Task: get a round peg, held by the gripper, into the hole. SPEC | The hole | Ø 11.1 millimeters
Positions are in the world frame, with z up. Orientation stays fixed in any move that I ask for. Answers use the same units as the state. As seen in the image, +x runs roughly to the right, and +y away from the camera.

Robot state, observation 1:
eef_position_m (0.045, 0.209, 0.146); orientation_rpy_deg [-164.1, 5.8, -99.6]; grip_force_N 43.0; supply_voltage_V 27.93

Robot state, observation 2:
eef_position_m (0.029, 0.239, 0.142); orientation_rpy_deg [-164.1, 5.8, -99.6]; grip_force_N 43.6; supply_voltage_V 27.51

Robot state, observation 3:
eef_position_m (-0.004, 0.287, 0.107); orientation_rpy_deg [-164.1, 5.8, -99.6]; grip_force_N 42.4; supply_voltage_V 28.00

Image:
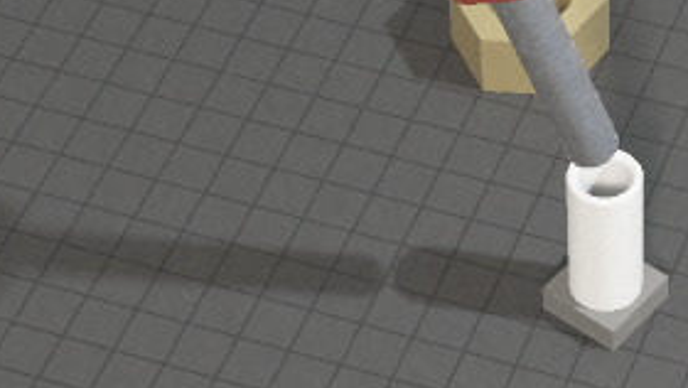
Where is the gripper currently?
(-0.004, 0.287, 0.107)

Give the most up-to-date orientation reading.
[-164.1, 5.8, -99.6]

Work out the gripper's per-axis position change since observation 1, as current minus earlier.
(-0.049, 0.078, -0.039)

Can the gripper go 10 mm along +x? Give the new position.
(0.006, 0.287, 0.107)
